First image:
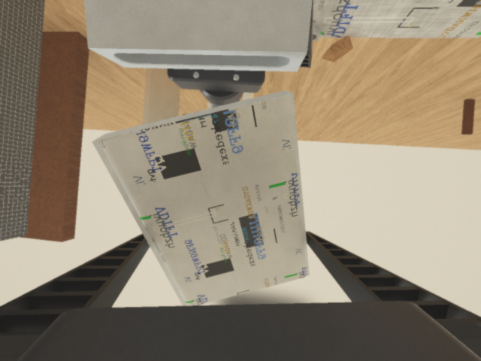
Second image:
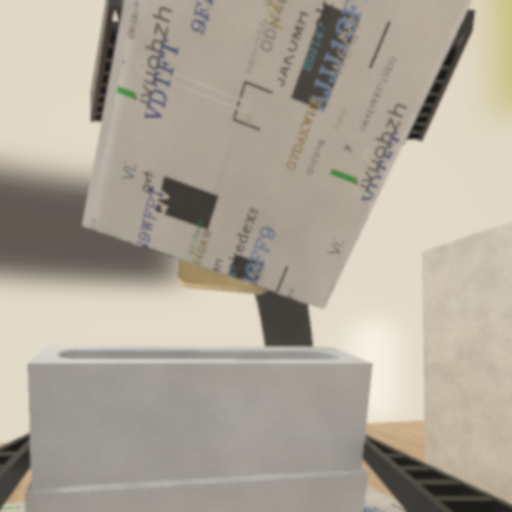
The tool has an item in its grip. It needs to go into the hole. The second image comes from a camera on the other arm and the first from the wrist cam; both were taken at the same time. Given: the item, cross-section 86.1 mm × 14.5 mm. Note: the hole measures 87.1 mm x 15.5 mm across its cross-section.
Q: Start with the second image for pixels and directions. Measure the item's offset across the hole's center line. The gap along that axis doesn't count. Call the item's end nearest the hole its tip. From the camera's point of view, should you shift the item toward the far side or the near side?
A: The near side
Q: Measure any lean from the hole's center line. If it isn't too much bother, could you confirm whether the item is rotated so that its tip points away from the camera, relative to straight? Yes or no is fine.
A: Yes
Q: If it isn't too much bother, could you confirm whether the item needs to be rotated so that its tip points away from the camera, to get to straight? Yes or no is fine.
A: No
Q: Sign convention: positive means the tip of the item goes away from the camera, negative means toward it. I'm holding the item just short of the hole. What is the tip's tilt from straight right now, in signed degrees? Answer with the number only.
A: 16
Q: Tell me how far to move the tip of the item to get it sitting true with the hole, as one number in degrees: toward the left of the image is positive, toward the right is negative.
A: -16°
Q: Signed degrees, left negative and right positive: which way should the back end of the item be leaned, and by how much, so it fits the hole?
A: -16°
